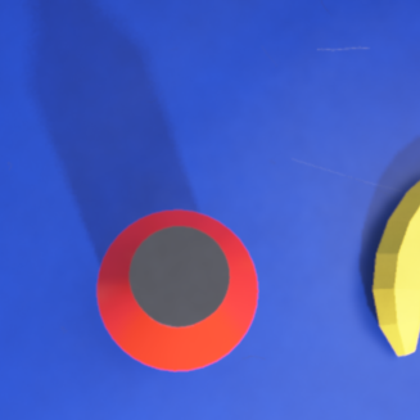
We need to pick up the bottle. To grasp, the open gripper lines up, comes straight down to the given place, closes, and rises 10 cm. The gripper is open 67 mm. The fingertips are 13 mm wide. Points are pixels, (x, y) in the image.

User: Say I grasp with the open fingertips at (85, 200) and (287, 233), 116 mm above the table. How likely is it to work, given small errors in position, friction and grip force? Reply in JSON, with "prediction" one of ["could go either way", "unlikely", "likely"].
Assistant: {"prediction": "unlikely"}
